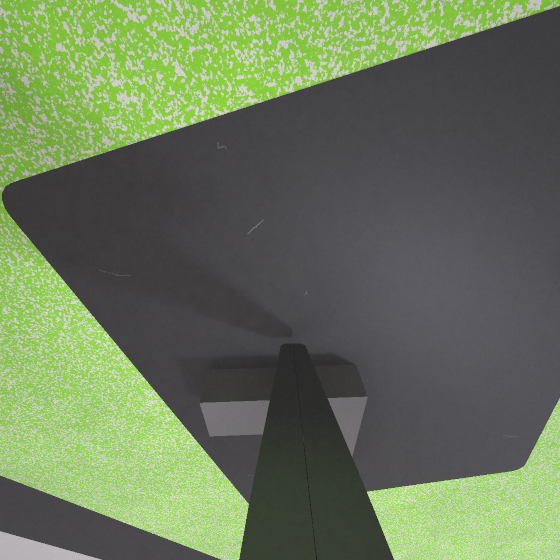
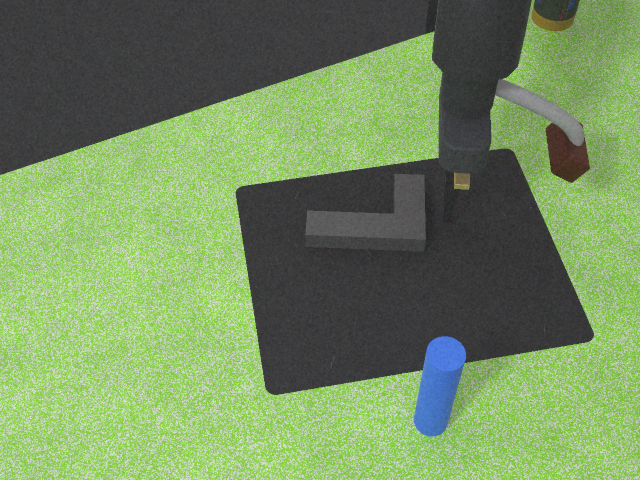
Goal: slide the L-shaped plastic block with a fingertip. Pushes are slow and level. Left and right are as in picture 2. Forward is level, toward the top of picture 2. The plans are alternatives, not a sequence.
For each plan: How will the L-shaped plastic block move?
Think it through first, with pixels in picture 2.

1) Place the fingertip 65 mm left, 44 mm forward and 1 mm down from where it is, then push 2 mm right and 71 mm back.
Center of mass: (379, 221)
Path: (376, 186) to (381, 243)
Looking along the push, its line passes 1 mm left of the center of mass.
That leaves almost no lever to turn it.
Answer: It slides along with almost no turn.

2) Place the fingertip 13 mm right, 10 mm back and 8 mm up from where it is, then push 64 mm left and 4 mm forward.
Center of mass: (379, 221)
Path: (460, 222) to (393, 219)
Looking along the push, its line passes 1 mm left of the center of mass.
That leaves almost no lever to turn it.
Answer: It slides along with almost no turn.
